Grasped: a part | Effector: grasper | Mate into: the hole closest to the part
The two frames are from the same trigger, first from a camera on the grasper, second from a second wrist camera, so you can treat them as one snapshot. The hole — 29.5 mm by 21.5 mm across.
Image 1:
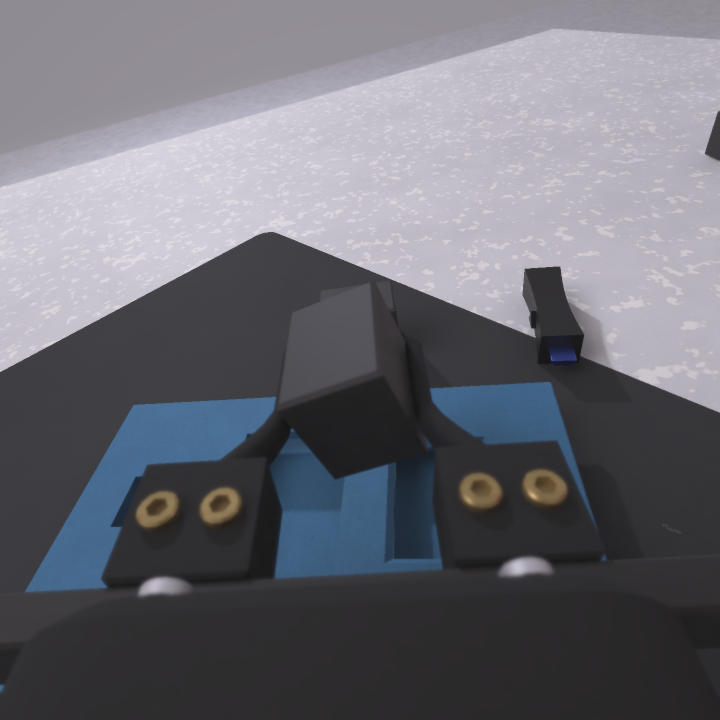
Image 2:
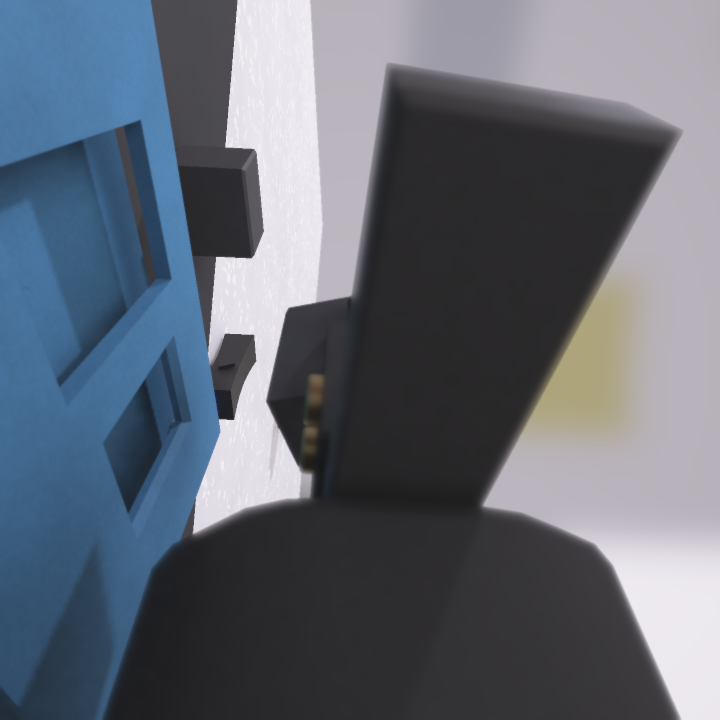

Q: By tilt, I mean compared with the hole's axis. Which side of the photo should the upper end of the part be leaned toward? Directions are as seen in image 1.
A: The right.

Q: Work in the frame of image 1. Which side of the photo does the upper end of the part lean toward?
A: The left.

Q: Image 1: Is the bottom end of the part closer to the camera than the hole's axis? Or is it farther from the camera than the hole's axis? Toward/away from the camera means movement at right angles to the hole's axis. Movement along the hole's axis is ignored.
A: Farther

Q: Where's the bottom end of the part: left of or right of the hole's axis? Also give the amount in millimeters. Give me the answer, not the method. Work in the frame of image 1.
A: 10.7 mm left

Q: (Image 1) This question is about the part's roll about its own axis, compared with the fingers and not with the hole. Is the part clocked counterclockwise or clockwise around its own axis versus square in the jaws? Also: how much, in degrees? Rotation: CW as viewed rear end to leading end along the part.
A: 0°

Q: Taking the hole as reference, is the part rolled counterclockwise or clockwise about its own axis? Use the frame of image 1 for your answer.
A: Counterclockwise

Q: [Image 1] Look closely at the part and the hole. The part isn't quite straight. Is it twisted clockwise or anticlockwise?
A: anticlockwise
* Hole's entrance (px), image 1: (439, 493)
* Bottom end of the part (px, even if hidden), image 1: (378, 415)
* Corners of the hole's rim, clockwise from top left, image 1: (395, 444), (478, 441), (494, 555), (392, 555)
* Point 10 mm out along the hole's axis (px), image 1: (436, 469)
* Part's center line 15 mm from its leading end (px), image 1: (346, 365)
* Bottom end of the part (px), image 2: (290, 385)
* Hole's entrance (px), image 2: (157, 430)
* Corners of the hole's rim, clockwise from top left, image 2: (172, 345), (188, 421), (138, 527), (109, 443)
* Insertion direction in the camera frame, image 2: [-1.00, -0.04, -0.03]
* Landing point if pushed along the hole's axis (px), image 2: (149, 380)
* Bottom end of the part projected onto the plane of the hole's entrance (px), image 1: (392, 487)

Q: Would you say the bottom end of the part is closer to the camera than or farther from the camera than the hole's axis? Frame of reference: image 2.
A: Closer

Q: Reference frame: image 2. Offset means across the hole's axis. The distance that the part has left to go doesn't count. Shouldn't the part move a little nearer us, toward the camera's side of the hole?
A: No
